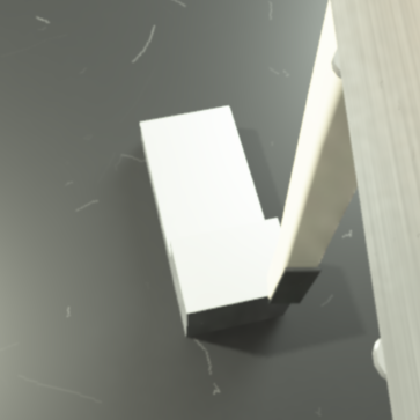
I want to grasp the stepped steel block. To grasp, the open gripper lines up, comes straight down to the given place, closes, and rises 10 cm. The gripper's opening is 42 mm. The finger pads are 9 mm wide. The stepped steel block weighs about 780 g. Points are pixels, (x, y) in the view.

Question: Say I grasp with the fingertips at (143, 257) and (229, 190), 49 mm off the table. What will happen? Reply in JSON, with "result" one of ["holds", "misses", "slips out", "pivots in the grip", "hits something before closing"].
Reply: {"result": "misses"}
